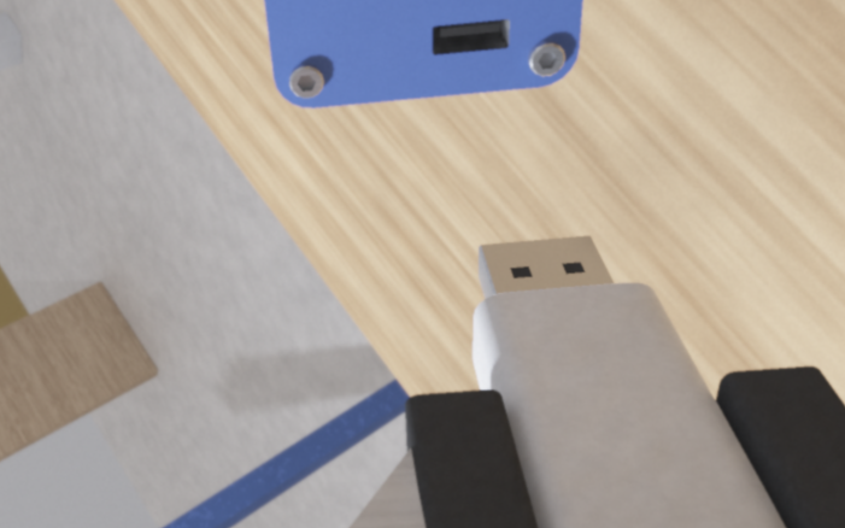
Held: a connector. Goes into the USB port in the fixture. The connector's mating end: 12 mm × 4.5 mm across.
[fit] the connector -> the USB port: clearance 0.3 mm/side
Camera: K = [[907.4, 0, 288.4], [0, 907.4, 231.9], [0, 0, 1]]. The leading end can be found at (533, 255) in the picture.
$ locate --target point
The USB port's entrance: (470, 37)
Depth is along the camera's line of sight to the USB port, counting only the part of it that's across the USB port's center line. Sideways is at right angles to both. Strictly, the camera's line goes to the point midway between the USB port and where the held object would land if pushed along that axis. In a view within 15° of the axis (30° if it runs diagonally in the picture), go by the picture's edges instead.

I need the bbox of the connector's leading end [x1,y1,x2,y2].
[477, 233, 591, 277]
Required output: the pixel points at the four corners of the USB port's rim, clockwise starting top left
(431, 26), (509, 18), (508, 48), (432, 55)
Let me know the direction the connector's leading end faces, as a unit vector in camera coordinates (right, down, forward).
[0.00, -0.56, 0.83]
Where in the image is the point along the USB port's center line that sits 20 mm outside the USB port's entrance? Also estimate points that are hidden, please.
(493, 88)
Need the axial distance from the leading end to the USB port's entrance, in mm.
60.7
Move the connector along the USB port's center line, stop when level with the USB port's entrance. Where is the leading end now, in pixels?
(451, 45)
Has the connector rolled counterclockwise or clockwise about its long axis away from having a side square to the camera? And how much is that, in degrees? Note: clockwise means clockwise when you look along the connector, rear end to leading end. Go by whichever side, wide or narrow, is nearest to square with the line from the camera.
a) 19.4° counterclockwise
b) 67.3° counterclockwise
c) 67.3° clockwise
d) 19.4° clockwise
d
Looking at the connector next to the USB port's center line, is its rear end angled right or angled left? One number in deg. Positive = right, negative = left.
0.2
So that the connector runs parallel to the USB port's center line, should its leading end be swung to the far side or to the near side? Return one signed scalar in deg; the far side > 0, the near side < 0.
0.7
